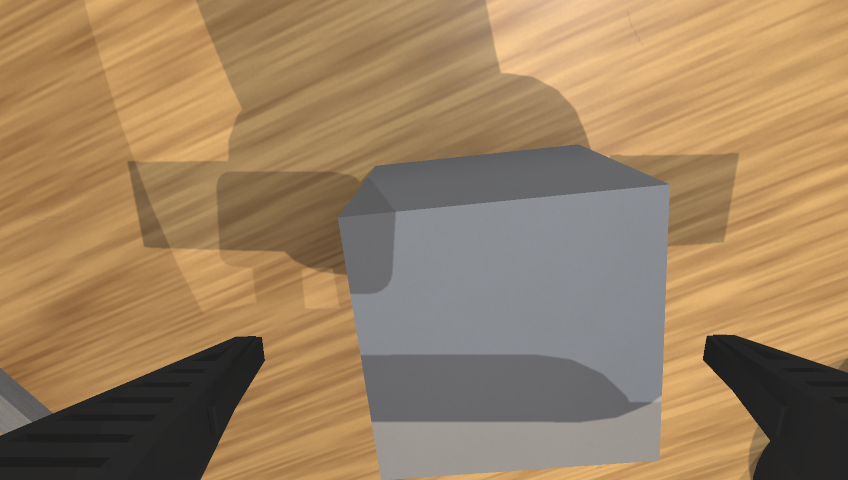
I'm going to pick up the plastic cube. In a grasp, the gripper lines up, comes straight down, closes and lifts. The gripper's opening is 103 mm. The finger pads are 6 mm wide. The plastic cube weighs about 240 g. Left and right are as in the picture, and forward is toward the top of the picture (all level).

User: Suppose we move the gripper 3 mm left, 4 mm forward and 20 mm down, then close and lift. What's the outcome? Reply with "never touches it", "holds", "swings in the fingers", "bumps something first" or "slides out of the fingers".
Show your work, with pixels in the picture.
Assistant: Open fingertips: (274, 297) and (655, 294)
Their height above the table: 34 mm
Way in: clear.
The fingers overlap it by 30 mm from their tips.
Width at the pads: 64 mm
Once gripped, the pads press on it head-on.
Weight: about 240 g
Center of mass: (493, 288), 2 mm horizontally from the middle of where it's gripped
The pads can hold that.
Answer: holds
